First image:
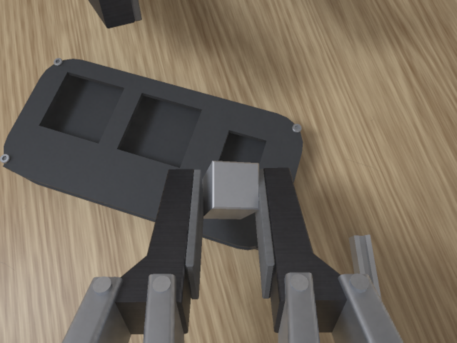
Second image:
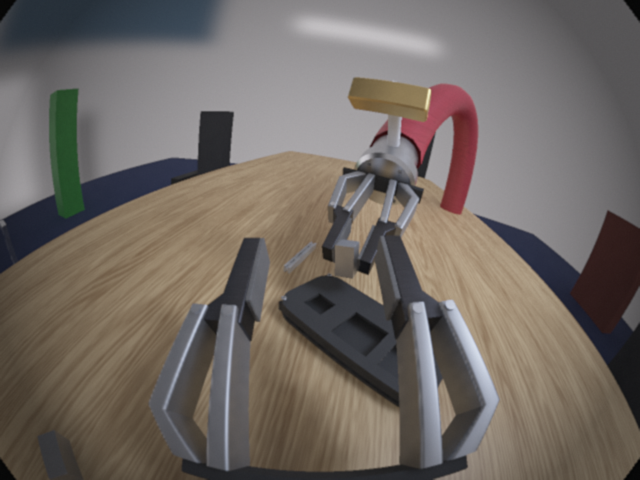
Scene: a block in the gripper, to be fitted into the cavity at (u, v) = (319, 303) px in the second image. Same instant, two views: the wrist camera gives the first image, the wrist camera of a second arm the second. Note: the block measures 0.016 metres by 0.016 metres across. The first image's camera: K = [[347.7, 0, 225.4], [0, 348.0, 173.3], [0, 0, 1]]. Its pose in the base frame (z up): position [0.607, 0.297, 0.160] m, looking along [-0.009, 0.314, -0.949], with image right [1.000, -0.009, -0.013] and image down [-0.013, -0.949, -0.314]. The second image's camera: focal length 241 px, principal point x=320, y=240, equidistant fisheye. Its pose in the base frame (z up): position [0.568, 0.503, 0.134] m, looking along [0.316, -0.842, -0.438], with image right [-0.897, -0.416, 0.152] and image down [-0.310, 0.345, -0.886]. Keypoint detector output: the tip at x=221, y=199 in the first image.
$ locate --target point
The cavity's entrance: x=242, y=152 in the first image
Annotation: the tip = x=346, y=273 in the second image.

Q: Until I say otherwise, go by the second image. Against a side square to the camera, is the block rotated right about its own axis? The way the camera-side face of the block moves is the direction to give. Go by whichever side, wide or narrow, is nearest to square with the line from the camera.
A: No
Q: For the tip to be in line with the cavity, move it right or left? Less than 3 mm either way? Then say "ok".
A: Left
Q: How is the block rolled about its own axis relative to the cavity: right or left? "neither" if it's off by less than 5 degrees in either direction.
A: Right
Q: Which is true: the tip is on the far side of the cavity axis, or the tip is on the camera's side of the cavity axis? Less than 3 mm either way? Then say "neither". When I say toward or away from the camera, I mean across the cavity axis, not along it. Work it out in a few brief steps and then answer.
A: The second image: tip at x=346, y=273, cavity at x=319, y=303
The first image: tip at x=221, y=199, cavity at x=242, y=152
Let g be the gap along the axis, d the offset away from the second image's camera, and s the offset to the right in the second image
s ≈ 16.2 mm
In the second image it looks 29.5 mm out along the axis: 0.76 g + 0.65 d - 0.04 s = 29.5
In the first image it looks -19.6 mm out along the axis: 0.37 g - 0.87 d - 0.32 s = -19.6
Solving: g = 18.7 mm, d = 24.5 mm
=> Far side
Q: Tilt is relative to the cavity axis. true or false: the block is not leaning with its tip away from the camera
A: true
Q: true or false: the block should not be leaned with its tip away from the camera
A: false
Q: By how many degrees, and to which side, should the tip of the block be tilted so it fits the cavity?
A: 10° to the left
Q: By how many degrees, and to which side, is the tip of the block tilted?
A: 10° to the right
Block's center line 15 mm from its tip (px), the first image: x=228, y=192
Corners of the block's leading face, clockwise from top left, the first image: x=203, y=180, x=238, y=182, x=239, y=218, x=202, y=217
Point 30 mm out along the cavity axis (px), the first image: x=244, y=124
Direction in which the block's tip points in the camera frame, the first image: [-0.19, 0.24, 0.95]
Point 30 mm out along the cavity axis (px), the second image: x=325, y=273
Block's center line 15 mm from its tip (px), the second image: x=347, y=257
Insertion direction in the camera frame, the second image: [-0.15, 0.89, 0.44]
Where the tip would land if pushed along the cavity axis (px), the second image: x=342, y=290
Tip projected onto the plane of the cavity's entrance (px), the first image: x=222, y=209
